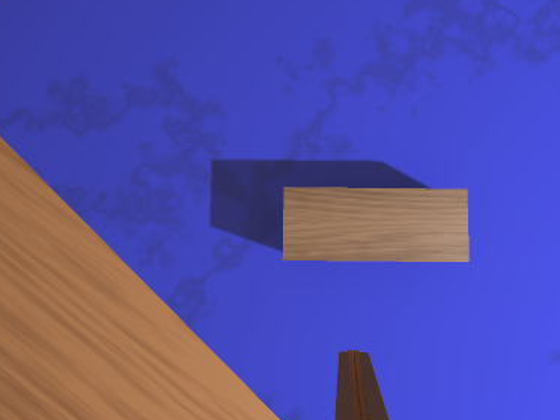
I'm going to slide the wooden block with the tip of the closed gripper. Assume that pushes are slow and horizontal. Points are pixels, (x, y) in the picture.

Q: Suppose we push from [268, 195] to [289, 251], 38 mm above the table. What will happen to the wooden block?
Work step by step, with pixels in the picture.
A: In the picture, it goes mostly down.
The center of mass is at [370, 224].
The push's line passes left of the center of mass.
Pushing down, left of the center of mass, turns it counterclockwise.
Answer: It slides, and turns counterclockwise by about 15° (seen from above).
